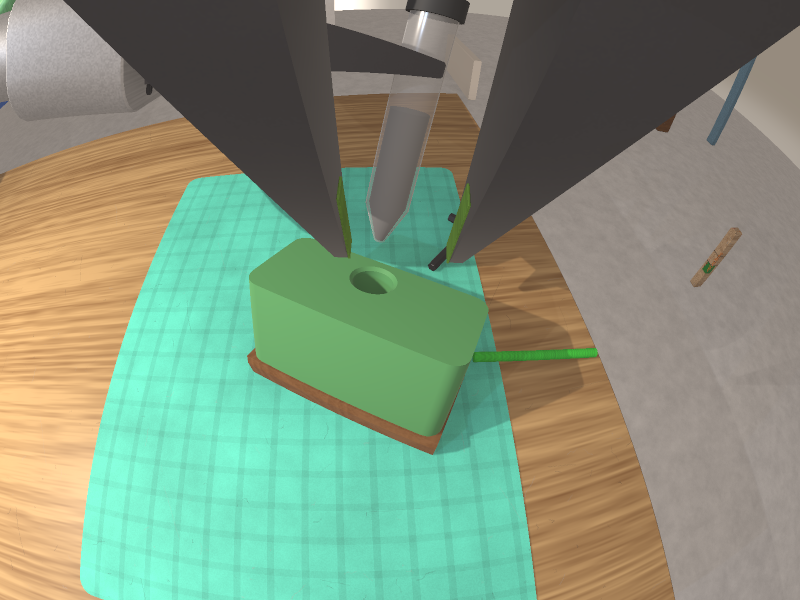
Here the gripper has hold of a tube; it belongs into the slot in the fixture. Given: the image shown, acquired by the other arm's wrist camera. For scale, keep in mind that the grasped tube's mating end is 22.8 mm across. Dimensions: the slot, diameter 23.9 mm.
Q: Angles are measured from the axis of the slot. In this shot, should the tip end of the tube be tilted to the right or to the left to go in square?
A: It should be tilted to the right.

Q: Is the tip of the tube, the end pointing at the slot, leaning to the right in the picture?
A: No
